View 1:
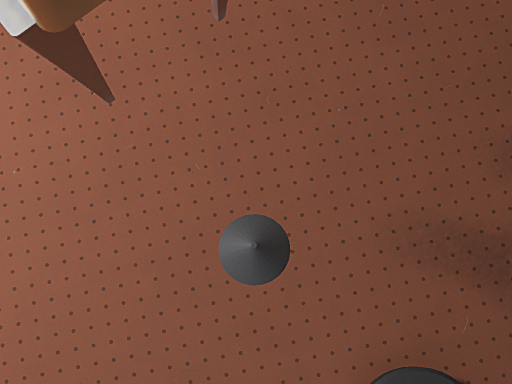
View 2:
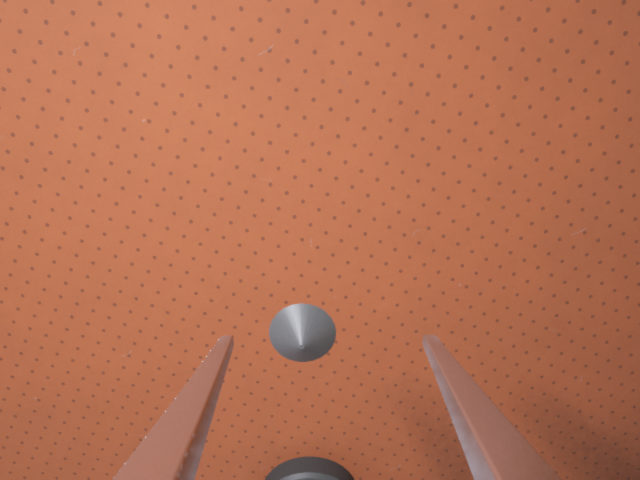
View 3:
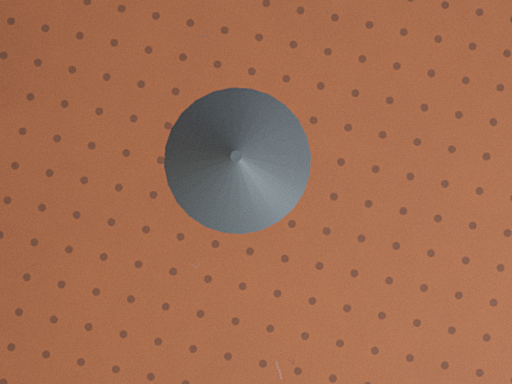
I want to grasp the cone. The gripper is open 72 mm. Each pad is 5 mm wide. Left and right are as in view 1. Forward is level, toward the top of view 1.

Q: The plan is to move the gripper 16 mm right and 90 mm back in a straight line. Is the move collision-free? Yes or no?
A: Yes
